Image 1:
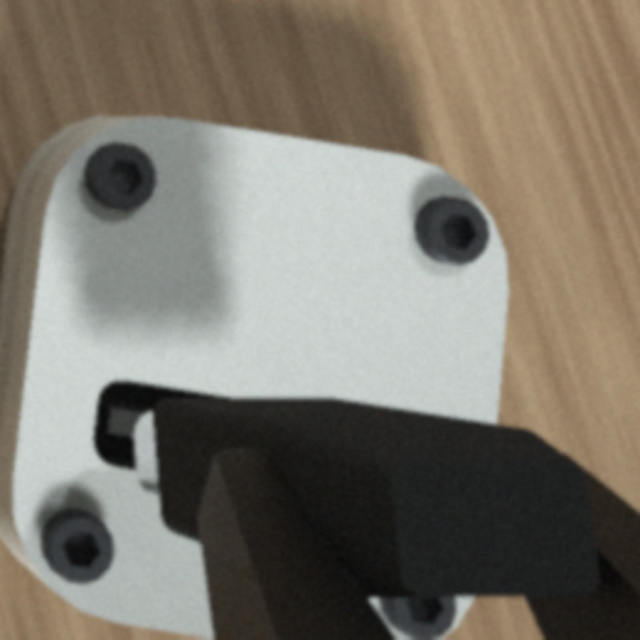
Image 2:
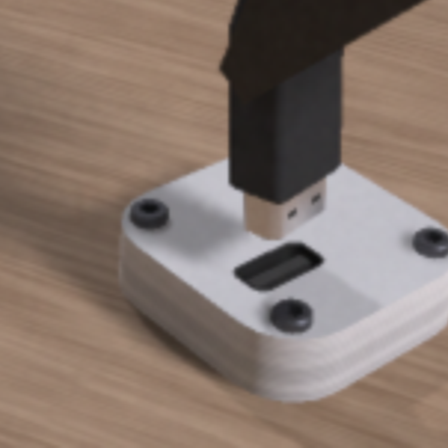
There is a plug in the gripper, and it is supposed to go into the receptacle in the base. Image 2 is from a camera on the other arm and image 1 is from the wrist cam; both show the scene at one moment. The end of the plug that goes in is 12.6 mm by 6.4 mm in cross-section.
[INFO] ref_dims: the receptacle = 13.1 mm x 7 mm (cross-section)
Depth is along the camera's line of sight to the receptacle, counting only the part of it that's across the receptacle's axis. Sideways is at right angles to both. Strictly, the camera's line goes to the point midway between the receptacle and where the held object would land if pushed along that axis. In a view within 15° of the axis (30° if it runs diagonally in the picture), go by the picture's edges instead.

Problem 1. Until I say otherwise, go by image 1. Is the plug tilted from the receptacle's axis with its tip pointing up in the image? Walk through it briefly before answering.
Tip at [216, 454]
30 mm back along its center line: [442, 514]
If it were straight, that would be at [439, 567]
The difference has a component of 49.2 px up in the image
At about 17.3 px/mm, that's 49.2 / 17.3 = 2.8 mm
Its tail end leans asin(2.8 / 30) = 5° that way, so its tip points down in the image
Final answer: no

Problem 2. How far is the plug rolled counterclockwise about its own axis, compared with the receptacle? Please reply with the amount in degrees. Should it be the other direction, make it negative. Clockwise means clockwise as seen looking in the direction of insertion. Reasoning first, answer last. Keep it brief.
Across its tip, its midline runs from [212, 410] to [220, 498]
Matched to the receptacle, that would run from [218, 411] to [213, 498]
So it's rolled about 9° counterclockwise
Final answer: 9

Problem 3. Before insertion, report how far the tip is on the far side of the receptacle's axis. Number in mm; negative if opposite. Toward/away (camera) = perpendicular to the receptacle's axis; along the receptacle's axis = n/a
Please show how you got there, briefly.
Image 1: tip at [216, 454], receptacle at [174, 432]
Image 2: tip at [284, 218], receptacle at [279, 265]
Let g be the gap along the axis, d the offset away from image 1's camera, and s the offset downward in image 1
s ≈ 0.1 mm
In image 1 it looks 3.2 mm out along the axis: 0.41 g + 0.91 d = 3.2
In image 2 it looks 6.2 mm out along the axis: 0.83 g + 0.27 d - 0.49 s = 6.2
Solving: g = 7.5 mm, d = 0.1 mm
Final answer: 0.1
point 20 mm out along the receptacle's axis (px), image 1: [293, 492]
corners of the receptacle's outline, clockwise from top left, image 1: [99, 375], [259, 401], [250, 489], [89, 463]
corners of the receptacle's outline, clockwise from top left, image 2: [226, 271], [296, 237], [330, 260], [261, 295]
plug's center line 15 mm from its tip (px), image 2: [286, 116]
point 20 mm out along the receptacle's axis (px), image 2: [291, 136]
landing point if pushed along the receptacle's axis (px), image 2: [280, 266]
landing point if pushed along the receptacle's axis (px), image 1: [176, 434]
